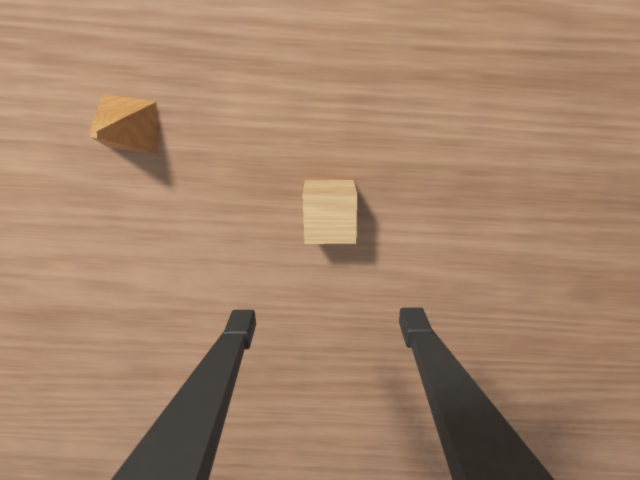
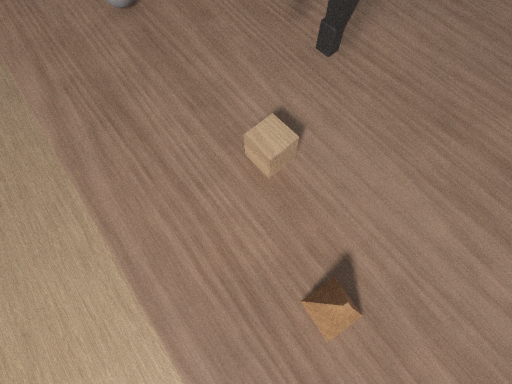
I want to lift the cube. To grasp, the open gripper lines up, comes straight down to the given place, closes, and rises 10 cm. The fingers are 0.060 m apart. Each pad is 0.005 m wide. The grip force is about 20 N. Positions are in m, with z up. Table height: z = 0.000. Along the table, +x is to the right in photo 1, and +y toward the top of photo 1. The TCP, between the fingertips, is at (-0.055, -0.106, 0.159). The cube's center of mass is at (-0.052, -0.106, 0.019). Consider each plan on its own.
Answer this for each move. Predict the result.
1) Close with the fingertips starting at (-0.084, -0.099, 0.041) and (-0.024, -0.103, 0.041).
The fingers miss it, and close on air.
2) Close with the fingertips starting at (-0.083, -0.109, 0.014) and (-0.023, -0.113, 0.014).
It's held firmly, and lifts cleanly.
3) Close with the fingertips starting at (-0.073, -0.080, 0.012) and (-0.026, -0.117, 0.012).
It slips out as the fingers close.
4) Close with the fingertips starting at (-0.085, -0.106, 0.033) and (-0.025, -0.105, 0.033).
It's held firmly, and lifts cleanly.
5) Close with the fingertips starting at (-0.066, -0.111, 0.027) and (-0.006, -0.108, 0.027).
A finger hits the cube on the way in.
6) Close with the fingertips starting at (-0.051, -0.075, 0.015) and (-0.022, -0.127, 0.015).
It slips out as the fingers close.
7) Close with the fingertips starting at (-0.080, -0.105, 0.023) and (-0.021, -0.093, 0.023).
It's held firmly, and lifts cleanly.
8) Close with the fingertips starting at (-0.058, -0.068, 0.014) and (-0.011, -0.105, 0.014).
It slips out as the fingers close.
